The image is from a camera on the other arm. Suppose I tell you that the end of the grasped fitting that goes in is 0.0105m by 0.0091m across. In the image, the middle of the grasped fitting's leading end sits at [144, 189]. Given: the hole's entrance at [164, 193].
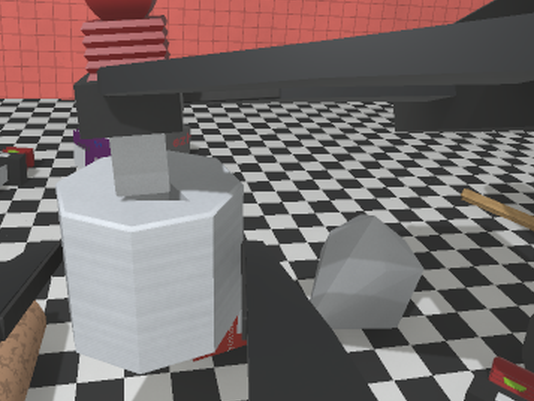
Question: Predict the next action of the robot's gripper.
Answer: Swing the grasped fitting's back end 3° to the right and 4° nearer to the camera, pivoting on its tip. Roll it 6° clockwise, as seen from its back end. Move the grasped fitting 4 mm to the right. Then slide it straight in.
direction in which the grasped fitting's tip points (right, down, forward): [0.05, 0.97, 0.25]
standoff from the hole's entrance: 2 mm
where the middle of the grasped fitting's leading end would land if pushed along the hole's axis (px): [144, 196]
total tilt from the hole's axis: 5°
